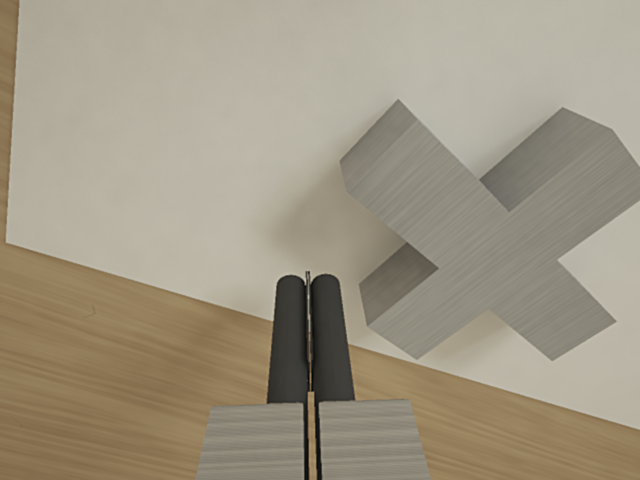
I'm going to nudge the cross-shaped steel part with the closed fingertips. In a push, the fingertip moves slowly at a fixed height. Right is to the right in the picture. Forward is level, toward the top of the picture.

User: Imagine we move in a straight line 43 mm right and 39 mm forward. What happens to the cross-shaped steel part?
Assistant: It slides, and turns clockwise by about 30° (seen from above).
